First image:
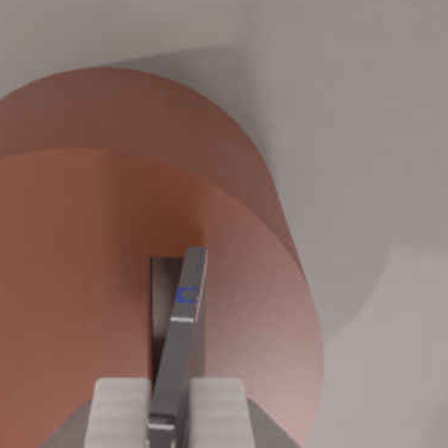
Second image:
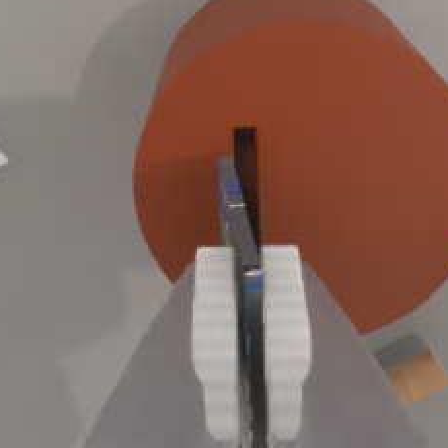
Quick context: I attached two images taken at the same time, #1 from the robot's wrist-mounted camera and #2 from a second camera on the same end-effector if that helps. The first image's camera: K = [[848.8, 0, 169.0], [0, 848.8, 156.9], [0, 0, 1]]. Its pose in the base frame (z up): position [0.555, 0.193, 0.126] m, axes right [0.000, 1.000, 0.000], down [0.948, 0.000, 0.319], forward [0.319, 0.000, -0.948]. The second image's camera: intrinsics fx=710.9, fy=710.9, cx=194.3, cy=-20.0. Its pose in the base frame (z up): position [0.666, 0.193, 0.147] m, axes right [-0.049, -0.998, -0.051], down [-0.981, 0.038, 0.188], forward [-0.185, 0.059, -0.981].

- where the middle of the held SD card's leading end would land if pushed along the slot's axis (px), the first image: (195, 335)
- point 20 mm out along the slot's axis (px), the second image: (250, 276)
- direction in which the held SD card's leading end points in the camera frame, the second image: [-0.07, -0.18, 0.98]
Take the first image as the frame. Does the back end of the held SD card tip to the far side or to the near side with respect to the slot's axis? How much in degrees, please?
0 degrees
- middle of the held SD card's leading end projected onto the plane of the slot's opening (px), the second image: (227, 220)
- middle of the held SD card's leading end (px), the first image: (196, 341)
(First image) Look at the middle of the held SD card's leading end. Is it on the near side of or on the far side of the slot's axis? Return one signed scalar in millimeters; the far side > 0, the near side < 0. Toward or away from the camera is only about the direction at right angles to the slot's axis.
-3.0
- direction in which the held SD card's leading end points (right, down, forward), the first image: [0.12, -0.32, 0.94]
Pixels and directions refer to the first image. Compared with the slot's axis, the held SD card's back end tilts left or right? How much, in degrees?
7 degrees left
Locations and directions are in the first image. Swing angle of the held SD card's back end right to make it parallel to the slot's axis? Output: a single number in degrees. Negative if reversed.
+7
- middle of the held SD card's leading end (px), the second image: (227, 225)
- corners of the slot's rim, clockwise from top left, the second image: (232, 129), (256, 128), (261, 274), (238, 274)
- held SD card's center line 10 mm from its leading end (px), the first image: (187, 392)
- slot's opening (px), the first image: (166, 359)
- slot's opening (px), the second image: (247, 203)
